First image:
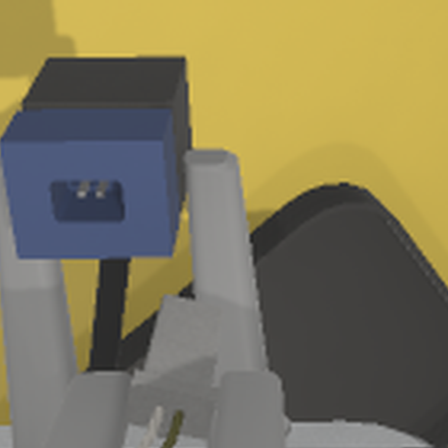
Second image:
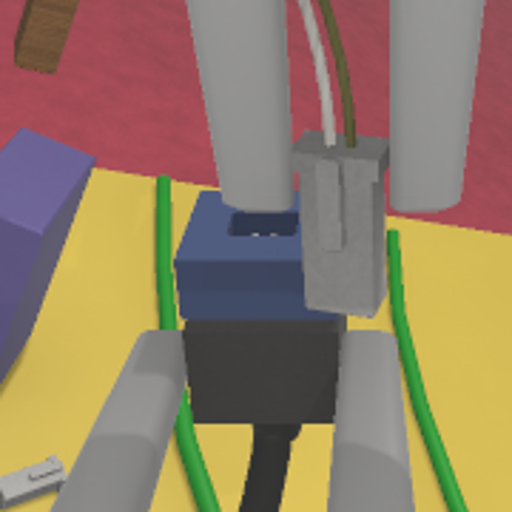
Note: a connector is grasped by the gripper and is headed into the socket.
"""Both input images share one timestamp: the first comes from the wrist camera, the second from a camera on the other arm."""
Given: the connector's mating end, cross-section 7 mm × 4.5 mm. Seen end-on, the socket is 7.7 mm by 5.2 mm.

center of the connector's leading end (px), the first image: (190, 315)
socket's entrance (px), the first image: (87, 201)
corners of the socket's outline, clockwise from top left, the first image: (48, 180), (121, 180), (126, 221), (54, 222)
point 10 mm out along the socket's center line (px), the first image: (68, 254)
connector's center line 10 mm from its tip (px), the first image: (178, 369)
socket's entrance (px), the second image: (263, 223)
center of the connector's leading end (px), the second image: (346, 302)
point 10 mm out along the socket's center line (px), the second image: (258, 143)
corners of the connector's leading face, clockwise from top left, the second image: (320, 285), (387, 295), (374, 321), (304, 310)
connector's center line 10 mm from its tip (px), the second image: (343, 211)
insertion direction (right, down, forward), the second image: [0.00, 0.91, 0.42]
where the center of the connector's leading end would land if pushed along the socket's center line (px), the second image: (346, 305)
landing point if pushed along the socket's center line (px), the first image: (190, 313)
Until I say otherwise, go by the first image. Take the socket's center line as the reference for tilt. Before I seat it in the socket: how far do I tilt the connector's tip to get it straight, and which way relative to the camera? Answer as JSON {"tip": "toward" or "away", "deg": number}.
{"tip": "toward", "deg": 3}
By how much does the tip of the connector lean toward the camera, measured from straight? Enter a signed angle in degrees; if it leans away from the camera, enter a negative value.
-3°
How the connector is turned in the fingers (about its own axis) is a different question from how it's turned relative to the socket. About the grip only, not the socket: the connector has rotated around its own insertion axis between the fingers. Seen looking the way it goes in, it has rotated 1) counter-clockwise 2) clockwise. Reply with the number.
2
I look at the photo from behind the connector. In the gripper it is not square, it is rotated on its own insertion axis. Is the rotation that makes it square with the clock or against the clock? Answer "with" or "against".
against
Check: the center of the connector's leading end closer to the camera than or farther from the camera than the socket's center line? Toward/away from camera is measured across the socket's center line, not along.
farther
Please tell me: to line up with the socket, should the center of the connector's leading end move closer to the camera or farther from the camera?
closer
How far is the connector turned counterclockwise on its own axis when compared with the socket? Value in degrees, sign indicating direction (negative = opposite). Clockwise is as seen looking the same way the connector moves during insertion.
-15
